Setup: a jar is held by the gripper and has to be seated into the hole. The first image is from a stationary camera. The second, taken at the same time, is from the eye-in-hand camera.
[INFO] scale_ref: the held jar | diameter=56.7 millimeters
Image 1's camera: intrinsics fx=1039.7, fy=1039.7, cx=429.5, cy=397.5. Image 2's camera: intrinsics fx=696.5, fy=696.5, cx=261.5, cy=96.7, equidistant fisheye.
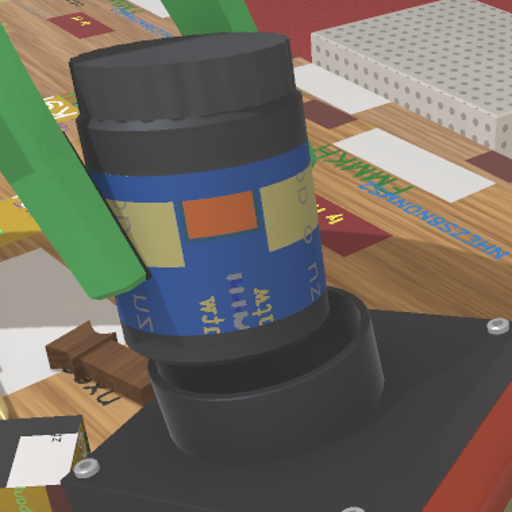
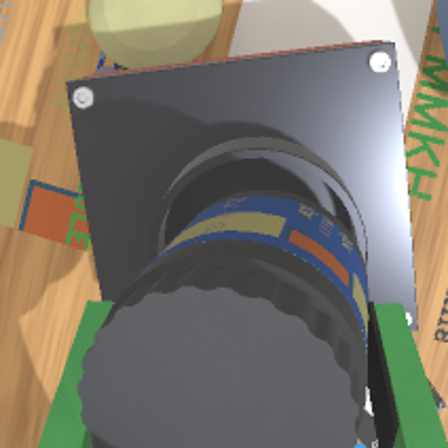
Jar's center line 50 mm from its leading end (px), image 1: [197, 146]
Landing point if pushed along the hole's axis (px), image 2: [268, 280]
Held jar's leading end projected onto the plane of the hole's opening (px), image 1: [232, 337]
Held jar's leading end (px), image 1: [229, 326]
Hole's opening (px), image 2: [257, 256]
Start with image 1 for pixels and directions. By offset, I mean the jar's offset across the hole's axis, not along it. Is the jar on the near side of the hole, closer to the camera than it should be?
No
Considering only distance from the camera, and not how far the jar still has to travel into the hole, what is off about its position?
It is too far from the camera
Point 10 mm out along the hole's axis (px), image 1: [249, 304]
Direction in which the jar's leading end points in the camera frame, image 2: [0.15, -0.08, 0.99]
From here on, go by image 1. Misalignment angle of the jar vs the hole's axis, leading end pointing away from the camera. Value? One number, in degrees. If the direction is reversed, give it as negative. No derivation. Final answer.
-5
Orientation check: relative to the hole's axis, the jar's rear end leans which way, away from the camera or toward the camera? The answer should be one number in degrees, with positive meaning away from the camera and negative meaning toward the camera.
5
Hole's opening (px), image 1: [258, 336]
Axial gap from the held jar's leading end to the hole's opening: 3.8 mm
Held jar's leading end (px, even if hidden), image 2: [268, 284]
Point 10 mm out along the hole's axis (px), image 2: [257, 268]
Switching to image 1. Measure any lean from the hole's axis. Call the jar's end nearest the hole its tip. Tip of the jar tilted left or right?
Left
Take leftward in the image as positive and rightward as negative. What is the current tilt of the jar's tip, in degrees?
6°
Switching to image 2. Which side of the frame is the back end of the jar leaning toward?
Left
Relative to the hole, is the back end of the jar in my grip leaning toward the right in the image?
No
